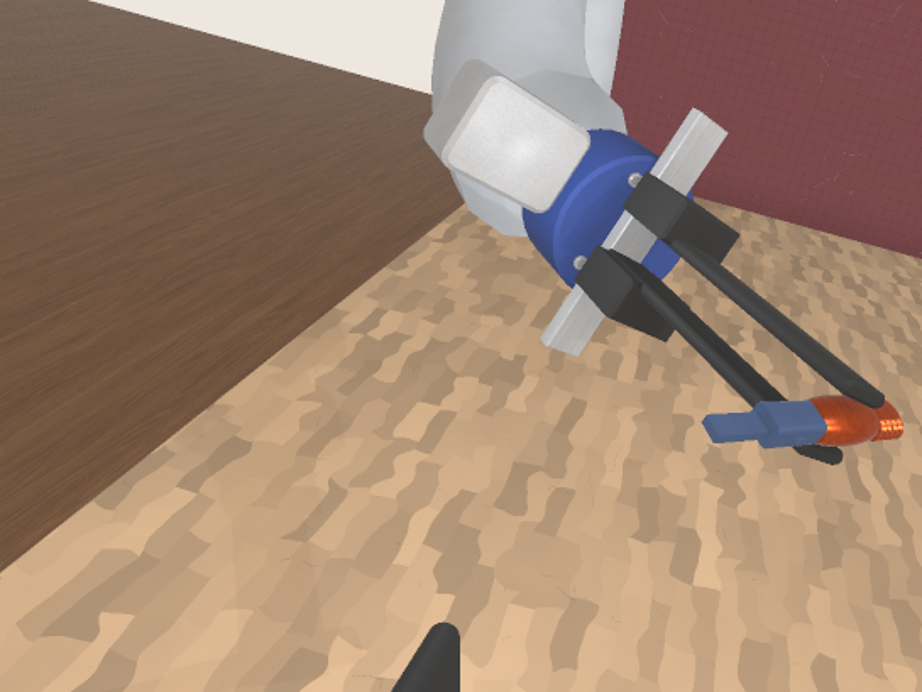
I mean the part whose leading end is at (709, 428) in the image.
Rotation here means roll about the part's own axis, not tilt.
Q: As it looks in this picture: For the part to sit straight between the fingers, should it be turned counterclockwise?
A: yes
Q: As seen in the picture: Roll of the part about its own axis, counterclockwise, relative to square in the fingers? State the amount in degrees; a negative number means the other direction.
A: -14
